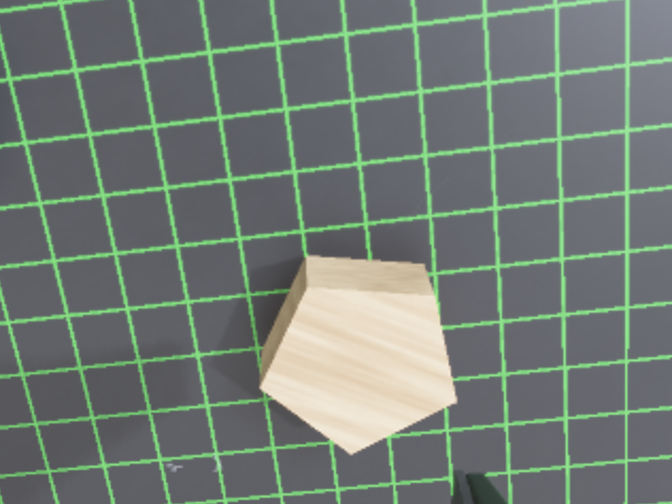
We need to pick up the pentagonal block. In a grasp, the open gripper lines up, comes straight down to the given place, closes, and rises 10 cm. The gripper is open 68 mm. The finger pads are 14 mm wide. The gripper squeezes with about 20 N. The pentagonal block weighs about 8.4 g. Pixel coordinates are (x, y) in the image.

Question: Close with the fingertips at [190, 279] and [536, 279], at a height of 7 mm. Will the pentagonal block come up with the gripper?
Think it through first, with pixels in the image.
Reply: Way in: clear.
The fingers overlap it by 7 mm from their tips.
Width at the pads: 29 mm
Once gripped, the pads press on it about 20° from head-on.
Weight: about 8.4 g
Center of mass: [358, 348], 14 mm horizontally from the middle of where it's gripped
The pads can hold that.
Answer: Yes
